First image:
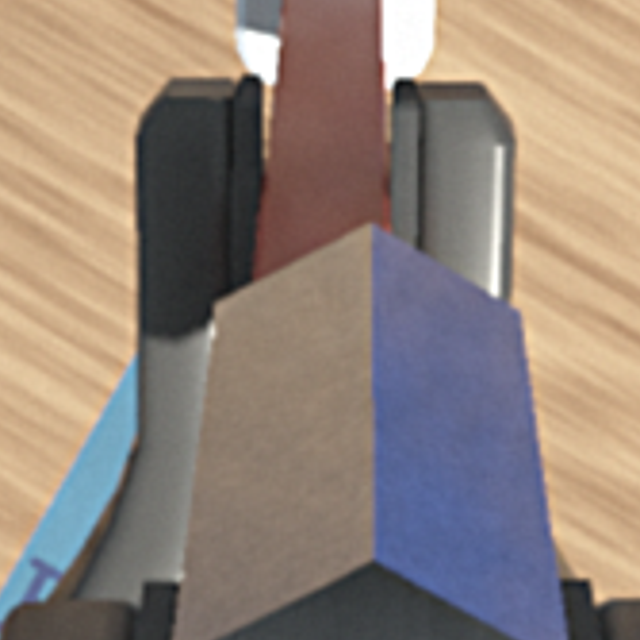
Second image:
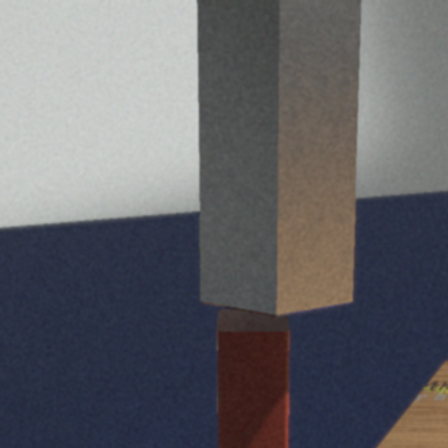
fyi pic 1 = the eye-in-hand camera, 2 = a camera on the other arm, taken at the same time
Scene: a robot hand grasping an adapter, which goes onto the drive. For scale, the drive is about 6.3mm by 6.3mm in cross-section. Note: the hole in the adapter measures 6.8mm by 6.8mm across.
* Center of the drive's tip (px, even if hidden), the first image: [319, 388]
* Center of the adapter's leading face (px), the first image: [366, 387]
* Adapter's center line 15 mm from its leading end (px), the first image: [367, 527]
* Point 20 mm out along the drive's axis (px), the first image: [312, 575]
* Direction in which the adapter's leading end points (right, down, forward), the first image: [-0.01, -0.30, 0.96]
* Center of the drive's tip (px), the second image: [253, 320]
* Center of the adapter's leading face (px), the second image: [276, 291]
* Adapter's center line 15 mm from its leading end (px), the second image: [277, 123]
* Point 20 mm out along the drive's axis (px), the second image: [253, 93]
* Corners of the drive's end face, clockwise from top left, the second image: [218, 309], [287, 309], [289, 331], [216, 331]
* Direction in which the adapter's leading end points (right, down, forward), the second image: [0.00, 0.95, 0.32]
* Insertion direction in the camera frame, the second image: [0.00, 0.95, 0.31]
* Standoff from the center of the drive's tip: 2.3 mm
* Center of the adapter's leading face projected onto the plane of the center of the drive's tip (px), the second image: [276, 316]
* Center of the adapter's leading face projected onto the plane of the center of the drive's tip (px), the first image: [366, 368]
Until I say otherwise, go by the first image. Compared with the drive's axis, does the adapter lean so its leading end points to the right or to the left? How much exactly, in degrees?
0°
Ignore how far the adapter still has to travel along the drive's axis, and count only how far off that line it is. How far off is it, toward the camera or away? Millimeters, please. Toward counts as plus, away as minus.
+1.0 mm
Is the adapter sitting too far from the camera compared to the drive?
No
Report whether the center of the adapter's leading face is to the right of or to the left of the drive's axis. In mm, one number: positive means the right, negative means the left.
2.1
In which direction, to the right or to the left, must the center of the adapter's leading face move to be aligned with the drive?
Left
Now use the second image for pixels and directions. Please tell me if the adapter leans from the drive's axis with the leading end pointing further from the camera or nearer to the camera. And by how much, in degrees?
0°
